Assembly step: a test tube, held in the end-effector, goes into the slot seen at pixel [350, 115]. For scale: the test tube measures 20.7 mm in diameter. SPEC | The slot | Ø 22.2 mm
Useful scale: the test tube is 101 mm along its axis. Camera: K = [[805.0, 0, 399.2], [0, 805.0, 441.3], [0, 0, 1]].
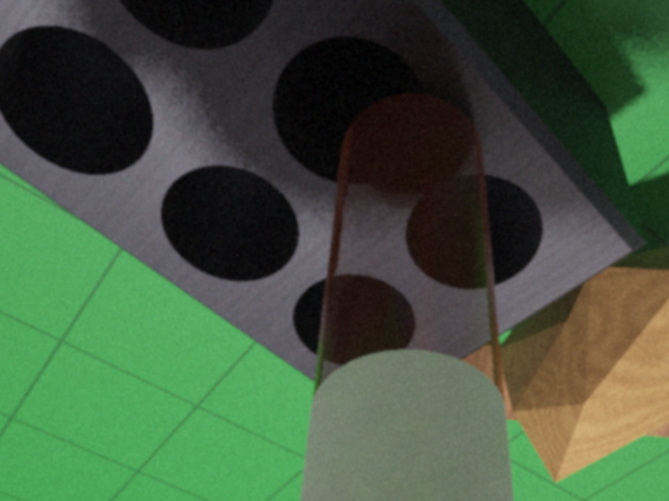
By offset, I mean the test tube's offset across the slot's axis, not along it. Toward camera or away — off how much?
5 mm away from the camera.
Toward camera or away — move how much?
5 mm toward the camera.
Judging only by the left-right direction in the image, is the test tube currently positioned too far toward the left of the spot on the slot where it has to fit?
No
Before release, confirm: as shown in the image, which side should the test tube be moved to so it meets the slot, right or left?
Left
